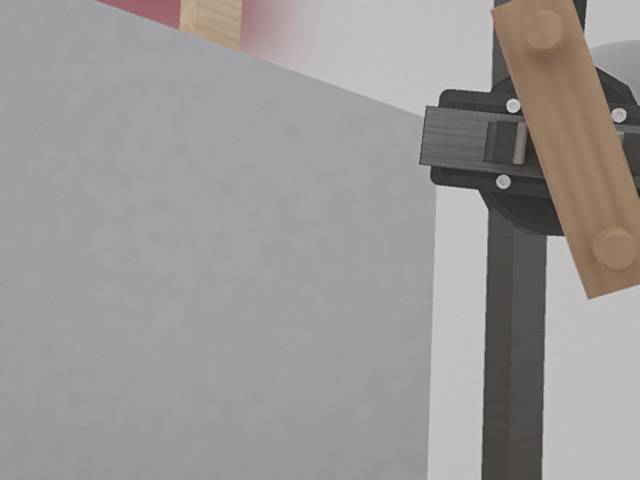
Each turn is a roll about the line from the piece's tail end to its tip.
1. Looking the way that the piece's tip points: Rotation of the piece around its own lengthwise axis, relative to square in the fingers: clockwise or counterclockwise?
clockwise

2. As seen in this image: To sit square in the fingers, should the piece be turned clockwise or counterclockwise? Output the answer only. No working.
clockwise
